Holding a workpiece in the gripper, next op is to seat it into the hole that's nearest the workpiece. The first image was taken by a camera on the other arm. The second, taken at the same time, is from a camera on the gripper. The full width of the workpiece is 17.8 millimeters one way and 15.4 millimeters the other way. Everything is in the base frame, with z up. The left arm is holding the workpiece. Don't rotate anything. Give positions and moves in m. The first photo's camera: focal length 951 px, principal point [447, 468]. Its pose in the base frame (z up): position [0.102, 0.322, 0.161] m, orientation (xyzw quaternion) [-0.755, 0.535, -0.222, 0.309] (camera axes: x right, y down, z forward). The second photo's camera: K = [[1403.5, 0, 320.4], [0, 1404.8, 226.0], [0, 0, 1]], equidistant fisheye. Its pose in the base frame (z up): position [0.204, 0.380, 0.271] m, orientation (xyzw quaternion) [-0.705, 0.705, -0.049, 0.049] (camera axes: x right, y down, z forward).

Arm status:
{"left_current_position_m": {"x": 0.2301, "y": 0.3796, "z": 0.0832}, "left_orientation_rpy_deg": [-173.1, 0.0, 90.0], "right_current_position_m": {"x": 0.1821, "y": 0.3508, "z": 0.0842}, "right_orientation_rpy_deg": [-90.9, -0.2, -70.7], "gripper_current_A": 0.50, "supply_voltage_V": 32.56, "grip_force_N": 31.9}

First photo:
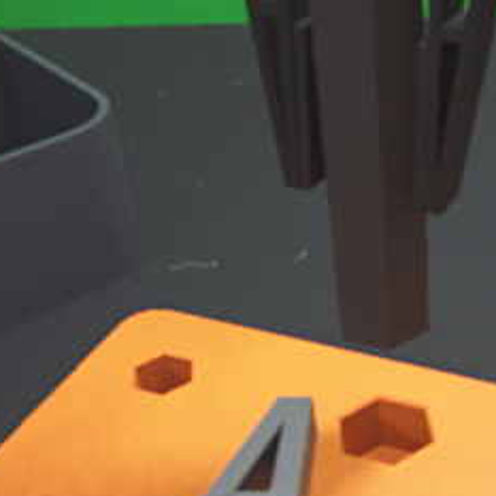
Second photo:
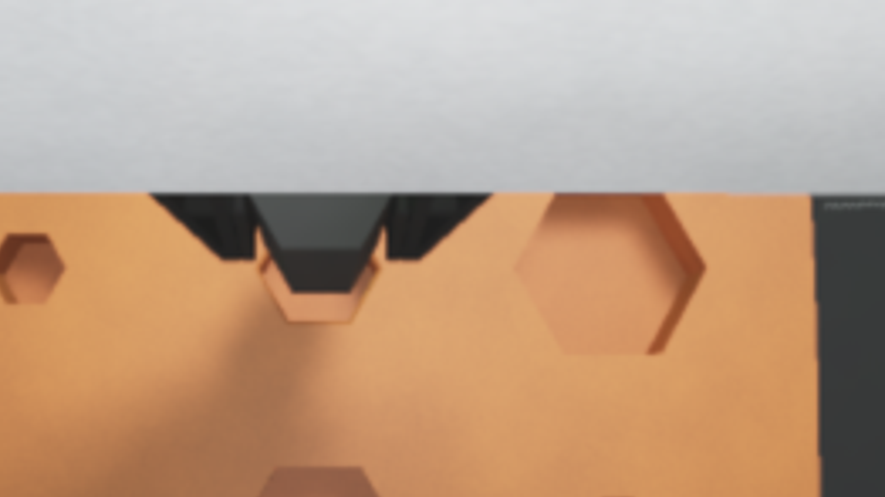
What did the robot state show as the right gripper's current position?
{"x": 0.1821, "y": 0.3508, "z": 0.0842}
